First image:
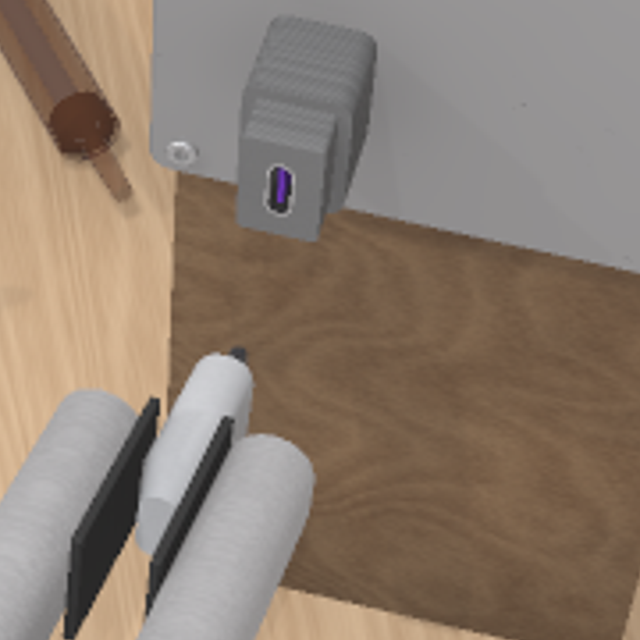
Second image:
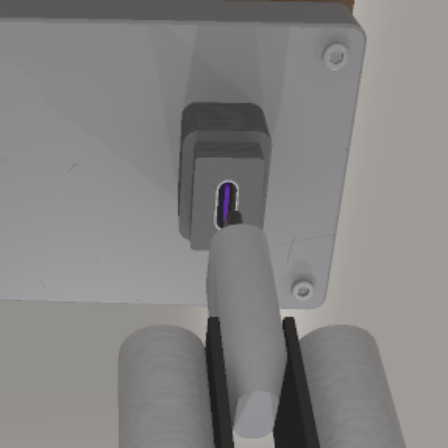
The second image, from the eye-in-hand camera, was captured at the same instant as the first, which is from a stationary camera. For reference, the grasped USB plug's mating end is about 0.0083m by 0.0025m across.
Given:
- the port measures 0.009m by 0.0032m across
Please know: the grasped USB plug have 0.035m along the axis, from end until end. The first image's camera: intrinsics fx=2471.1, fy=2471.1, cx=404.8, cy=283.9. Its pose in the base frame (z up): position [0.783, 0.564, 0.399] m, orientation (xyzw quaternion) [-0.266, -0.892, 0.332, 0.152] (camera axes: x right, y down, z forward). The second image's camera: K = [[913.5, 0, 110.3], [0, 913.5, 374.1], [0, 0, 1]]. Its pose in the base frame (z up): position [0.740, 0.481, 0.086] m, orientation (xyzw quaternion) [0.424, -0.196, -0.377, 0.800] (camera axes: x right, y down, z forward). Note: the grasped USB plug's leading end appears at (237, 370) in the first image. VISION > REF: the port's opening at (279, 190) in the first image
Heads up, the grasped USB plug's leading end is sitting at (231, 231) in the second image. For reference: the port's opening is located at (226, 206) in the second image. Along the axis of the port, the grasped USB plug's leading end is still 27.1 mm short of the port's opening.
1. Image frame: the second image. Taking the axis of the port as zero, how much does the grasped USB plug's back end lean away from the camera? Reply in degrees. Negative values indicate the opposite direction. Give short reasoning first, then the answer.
If it were straight, the grasped USB plug would be seen about 26° from end-on
It's seen about 40° from end-on
Its back end leans 40 - 26 = 14° away from the camera, so its leading end points toward the camera
Answer: +14

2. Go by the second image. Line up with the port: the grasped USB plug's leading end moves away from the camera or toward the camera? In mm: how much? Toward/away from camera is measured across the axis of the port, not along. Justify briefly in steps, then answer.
The second image: leading end at (231, 231), port at (226, 206)
The first image: leading end at (237, 370), port at (279, 190)
Let g be the gap along the axis, d the offset away from the second image's camera, and s the offset to the right in the second image
s ≈ 0.3 mm
In the second image it looks 3.8 mm out along the axis: 0.41 g + 0.91 d = 3.8
In the first image it looks 24.7 mm out along the axis: 0.72 g - 0.64 d + 0.26 s = 24.7
Solving: g = 27.1 mm, d = -8.0 mm
Answer: 8.0 mm away

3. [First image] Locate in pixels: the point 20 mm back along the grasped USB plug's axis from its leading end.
(193, 455)

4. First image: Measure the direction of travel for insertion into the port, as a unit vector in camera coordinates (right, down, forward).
[0.21, -0.71, 0.68]

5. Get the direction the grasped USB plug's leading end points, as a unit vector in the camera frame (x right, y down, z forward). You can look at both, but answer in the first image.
[0.22, -0.52, 0.83]

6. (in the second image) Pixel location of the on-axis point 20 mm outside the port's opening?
(233, 257)

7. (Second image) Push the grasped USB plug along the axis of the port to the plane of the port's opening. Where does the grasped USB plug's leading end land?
(222, 163)

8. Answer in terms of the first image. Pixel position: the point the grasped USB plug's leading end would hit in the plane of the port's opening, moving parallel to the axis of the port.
(285, 230)
